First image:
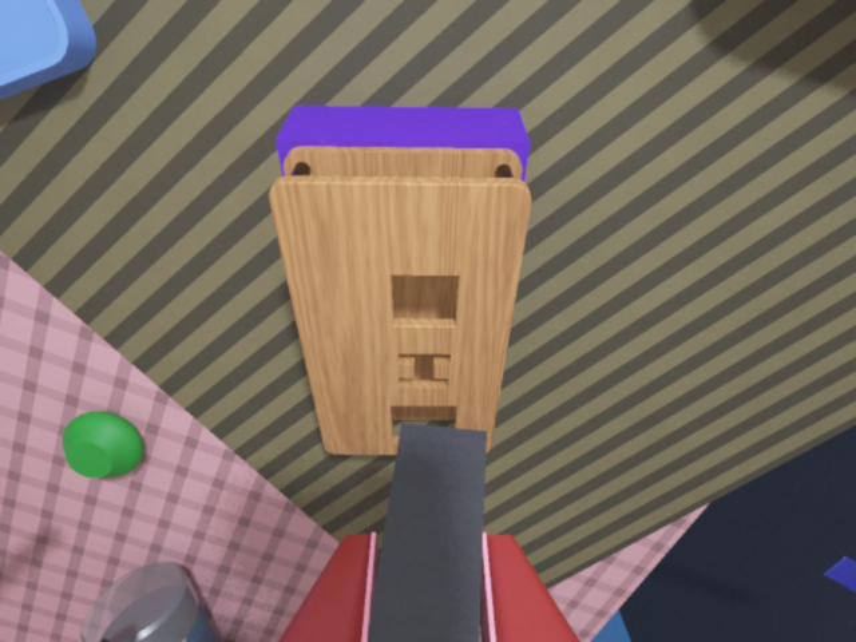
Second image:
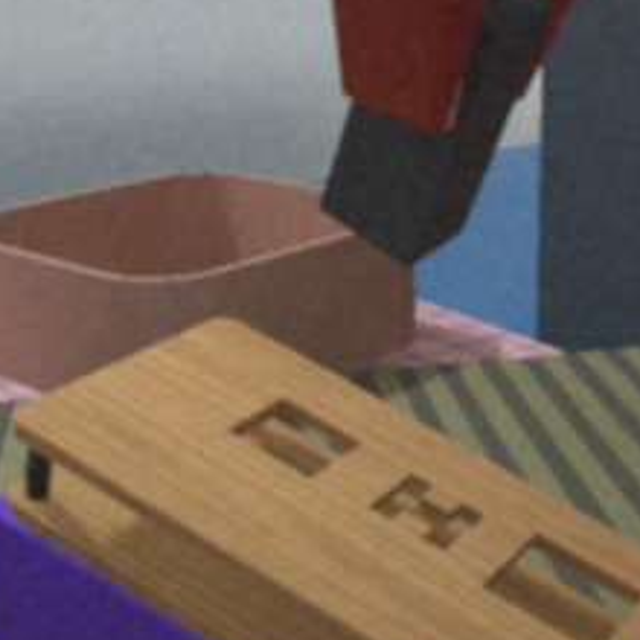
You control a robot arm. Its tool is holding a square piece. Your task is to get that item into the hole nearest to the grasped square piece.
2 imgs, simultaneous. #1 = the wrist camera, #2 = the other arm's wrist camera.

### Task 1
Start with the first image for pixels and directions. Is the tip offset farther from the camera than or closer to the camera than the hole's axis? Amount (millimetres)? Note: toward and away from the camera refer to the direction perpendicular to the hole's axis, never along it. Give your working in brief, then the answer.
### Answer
The first image: tip at (443, 446), hole at (424, 302)
The second image: tip at (391, 220), hole at (297, 436)
Let g be the gap along the axis, d the offset away from the first image's camera, and s the offset to the right in the first image
s ≈ 4.9 mm
In the first image it looks 35.8 mm out along the axis: 0.64 g + 0.76 d - 0.02 s = 35.8
In the second image it looks 42.4 mm out along the axis: 0.85 g - 0.23 d + 0.48 s = 42.4
Solving: g = 48.8 mm, d = 6.2 mm
=> Farther, 6.2 mm
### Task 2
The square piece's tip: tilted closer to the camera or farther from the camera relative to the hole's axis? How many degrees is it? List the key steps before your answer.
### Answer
If it were straight, the square piece would be seen about 56° from end-on
It's seen about 64° from end-on
Its back end leans 64 - 56 = 8° farther from the camera, so its tip points closer to the camera
=> Closer, 8 deg
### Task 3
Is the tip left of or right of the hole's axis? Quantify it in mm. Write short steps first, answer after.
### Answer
Tip at (443, 446), hole at (424, 302)
Gap along the axis ≈ 48.9 mm
Pushed straight in, it lands at (440, 316)
Its miss has a component of 15.4 px right
Scale that way ≈ 3.15 px/mm
Offset = 15.4 / 3.15 = 4.9 mm
=> Right, 4.9 mm
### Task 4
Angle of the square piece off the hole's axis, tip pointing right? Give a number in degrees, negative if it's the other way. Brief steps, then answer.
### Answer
Tip at (443, 446)
30 mm back along its center line: (430, 577)
If it were straight, that would be at (446, 571)
The difference has a component of 15.6 px left
At about 4.81 px/mm, that's 15.6 / 4.81 = 3.2 mm
Its back end leans asin(3.2 / 30) = 6° that way, so its tip points right
=> 6
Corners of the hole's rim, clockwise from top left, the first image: (390, 276), (458, 277), (455, 326), (393, 326)
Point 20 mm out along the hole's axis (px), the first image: (424, 348)
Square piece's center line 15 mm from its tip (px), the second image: (417, 148)
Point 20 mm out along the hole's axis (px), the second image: (318, 351)
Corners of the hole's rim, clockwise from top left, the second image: (228, 430), (285, 397), (363, 442), (310, 477)
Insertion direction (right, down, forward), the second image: [-0.27, 0.73, 0.63]
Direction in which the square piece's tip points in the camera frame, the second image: [-0.32, 0.61, 0.73]
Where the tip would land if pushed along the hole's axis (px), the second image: (332, 440)
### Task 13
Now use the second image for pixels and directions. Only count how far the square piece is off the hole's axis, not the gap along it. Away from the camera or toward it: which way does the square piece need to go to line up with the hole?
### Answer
toward
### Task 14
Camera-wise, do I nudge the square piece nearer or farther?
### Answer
nearer
